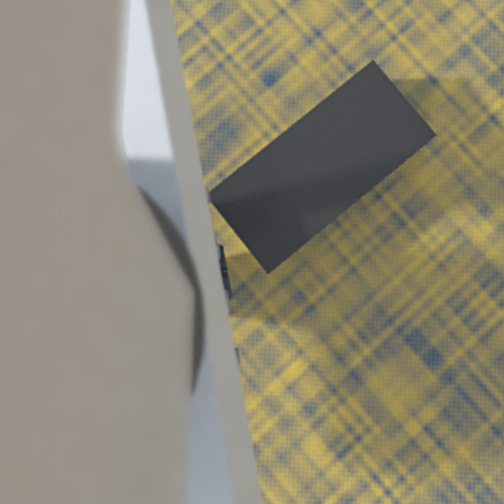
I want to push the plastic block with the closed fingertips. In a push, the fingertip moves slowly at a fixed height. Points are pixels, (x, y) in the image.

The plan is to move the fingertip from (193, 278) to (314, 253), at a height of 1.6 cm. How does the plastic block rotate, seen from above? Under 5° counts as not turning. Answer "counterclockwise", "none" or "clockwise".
counterclockwise
